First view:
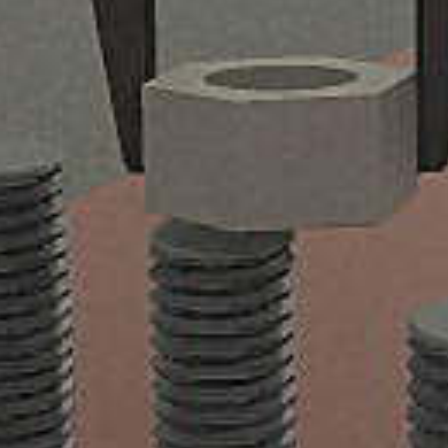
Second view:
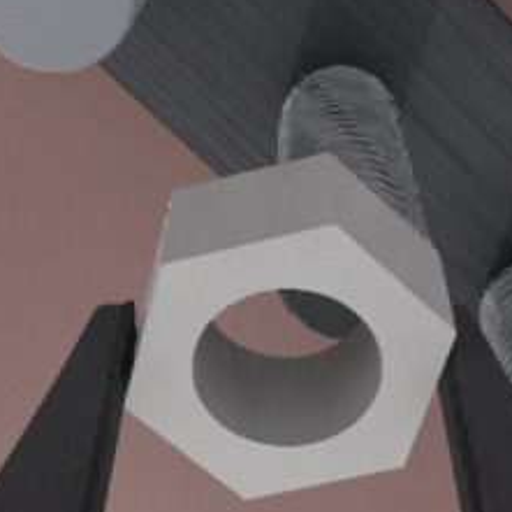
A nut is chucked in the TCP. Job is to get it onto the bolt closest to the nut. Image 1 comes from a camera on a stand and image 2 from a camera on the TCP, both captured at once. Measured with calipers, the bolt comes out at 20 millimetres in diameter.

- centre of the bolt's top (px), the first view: (220, 229)
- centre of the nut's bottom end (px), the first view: (283, 204)
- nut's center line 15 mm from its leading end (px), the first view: (281, 92)
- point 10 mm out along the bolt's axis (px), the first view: (219, 157)
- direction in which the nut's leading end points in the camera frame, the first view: [0.01, 0.97, 0.25]
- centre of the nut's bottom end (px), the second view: (286, 286)
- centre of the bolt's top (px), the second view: (355, 274)
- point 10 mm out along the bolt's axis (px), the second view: (359, 313)
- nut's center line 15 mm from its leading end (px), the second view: (287, 359)
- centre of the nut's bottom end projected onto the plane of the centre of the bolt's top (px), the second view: (286, 272)
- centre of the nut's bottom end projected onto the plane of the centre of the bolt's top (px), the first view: (283, 230)

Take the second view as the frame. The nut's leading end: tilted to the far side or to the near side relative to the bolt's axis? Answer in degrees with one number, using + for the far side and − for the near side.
-5

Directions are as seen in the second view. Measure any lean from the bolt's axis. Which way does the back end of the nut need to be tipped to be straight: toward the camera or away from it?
The back end needs to be tipped toward the camera.

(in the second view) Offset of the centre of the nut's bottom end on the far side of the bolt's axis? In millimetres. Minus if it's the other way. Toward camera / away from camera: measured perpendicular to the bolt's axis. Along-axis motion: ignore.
-0.7

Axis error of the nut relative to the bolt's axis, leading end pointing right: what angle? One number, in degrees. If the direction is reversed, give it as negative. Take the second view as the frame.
0

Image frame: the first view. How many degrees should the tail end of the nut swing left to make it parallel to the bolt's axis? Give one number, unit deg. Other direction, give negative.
0
